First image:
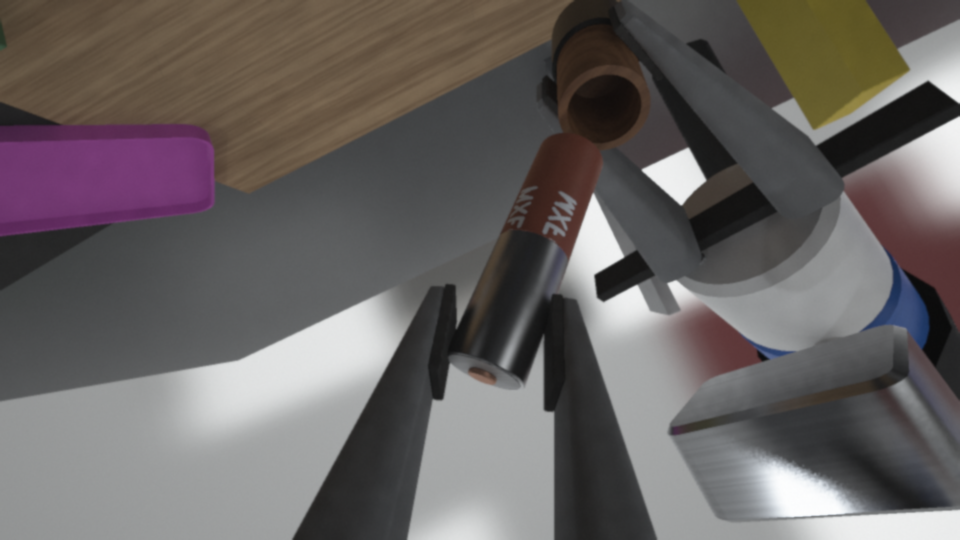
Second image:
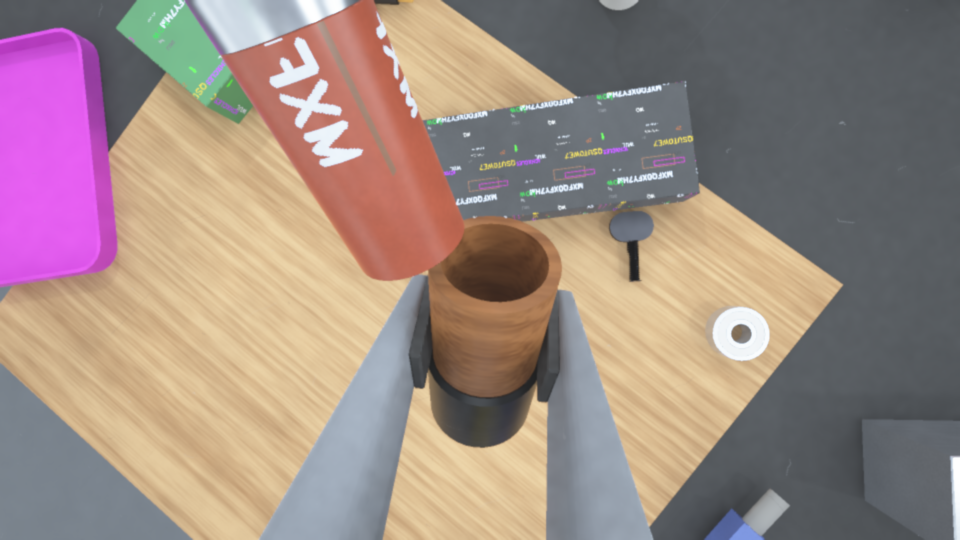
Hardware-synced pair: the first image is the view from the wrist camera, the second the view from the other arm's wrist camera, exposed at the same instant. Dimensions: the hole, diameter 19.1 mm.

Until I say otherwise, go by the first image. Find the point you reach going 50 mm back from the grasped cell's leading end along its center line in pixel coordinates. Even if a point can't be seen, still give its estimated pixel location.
[508, 312]

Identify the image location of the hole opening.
[603, 111]

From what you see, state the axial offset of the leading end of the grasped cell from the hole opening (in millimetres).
4 mm

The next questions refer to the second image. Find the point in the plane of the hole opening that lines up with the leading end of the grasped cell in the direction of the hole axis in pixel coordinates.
[414, 260]

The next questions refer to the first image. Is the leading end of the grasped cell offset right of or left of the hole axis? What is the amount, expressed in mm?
left, 10 mm

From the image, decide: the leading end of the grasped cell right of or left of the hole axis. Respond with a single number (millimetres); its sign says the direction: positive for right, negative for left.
-10

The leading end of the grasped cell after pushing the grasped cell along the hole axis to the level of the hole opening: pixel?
[569, 150]

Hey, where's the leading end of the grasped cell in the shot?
[570, 158]

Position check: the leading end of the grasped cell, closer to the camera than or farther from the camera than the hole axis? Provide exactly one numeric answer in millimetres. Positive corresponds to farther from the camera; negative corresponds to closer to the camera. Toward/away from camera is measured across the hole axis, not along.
10

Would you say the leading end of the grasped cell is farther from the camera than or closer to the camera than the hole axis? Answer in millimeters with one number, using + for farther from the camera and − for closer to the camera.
10

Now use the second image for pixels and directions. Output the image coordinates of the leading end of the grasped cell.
[412, 243]

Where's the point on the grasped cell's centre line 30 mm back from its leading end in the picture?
[313, 53]

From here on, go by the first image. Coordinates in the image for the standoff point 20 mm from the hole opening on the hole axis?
[611, 152]

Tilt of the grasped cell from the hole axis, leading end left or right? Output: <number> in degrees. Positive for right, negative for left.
19

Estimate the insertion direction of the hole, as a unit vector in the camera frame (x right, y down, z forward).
[0.09, -0.73, 0.67]

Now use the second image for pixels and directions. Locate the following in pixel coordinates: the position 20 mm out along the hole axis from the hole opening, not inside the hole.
[505, 161]

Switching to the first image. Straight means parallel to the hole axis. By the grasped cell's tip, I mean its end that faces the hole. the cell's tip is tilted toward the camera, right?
yes

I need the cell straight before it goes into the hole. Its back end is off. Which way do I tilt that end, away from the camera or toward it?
Toward the camera.

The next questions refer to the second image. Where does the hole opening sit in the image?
[495, 259]
